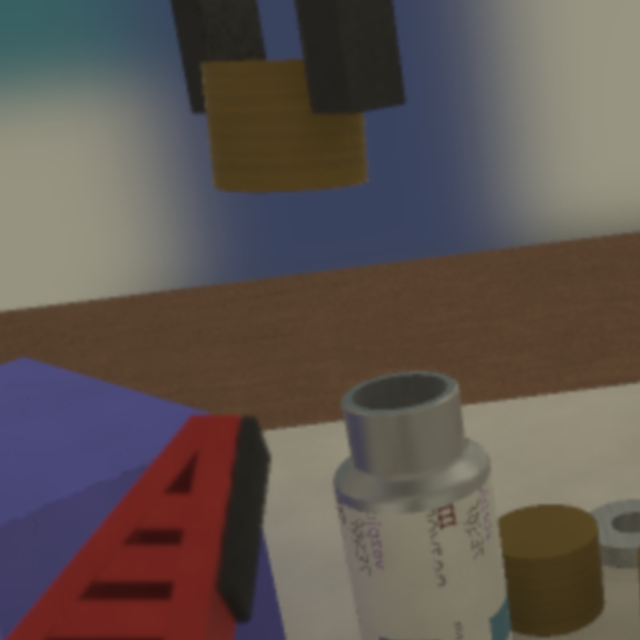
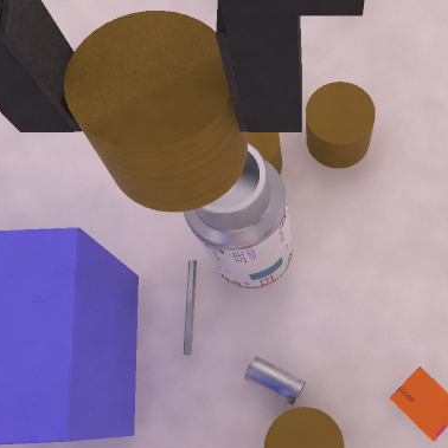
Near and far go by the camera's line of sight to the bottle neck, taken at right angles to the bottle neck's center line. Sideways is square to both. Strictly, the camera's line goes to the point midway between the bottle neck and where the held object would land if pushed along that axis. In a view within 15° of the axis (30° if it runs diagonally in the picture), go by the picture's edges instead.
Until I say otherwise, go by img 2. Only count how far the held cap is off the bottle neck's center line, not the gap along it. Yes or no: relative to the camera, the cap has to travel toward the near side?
No
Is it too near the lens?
Yes
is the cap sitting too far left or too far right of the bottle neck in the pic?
too far left
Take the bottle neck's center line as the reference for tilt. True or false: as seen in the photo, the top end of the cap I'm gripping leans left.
False
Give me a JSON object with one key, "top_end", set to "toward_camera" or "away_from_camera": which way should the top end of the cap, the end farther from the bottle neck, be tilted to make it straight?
{"top_end": "toward_camera"}
